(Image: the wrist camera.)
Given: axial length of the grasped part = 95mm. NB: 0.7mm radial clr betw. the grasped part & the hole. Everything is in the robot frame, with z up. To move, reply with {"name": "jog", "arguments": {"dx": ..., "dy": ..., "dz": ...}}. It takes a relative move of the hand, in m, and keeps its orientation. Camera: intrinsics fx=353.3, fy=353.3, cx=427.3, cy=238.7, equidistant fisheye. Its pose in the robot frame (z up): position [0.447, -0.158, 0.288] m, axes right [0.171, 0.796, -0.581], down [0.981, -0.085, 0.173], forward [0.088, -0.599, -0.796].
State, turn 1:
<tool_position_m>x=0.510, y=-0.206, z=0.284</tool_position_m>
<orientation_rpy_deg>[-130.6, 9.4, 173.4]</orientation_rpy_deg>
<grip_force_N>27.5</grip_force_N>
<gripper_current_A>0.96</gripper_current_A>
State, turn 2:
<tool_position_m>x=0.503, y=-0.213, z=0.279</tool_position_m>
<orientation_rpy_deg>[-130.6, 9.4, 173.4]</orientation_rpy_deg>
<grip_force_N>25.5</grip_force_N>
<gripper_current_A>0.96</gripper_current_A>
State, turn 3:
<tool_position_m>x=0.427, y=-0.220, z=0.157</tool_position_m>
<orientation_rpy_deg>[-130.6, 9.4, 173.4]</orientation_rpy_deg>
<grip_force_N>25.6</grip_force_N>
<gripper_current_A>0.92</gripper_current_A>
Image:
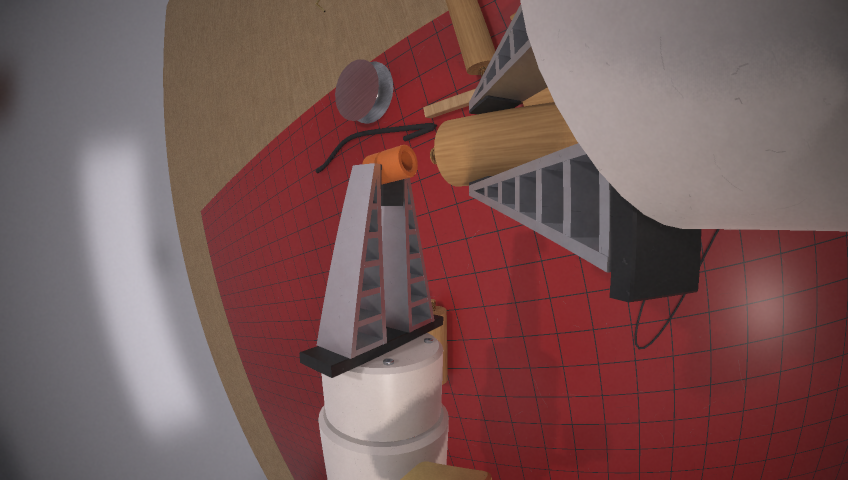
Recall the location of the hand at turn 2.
x=0.503, y=-0.213, z=0.279
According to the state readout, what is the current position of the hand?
x=0.427, y=-0.220, z=0.157
